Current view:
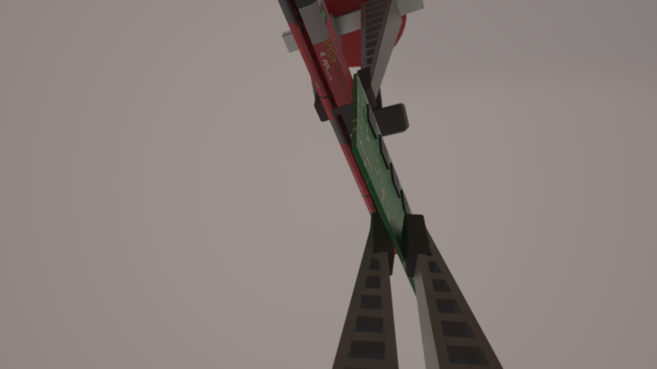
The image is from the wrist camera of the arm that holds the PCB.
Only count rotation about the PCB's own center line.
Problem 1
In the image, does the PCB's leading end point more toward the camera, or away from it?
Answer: Away
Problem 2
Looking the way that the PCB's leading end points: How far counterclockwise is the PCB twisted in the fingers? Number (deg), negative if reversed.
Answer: 24
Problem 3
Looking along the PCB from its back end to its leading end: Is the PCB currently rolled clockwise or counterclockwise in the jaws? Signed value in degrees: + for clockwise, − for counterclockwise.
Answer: -24
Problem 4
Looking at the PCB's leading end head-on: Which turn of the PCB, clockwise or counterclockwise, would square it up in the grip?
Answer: Counterclockwise
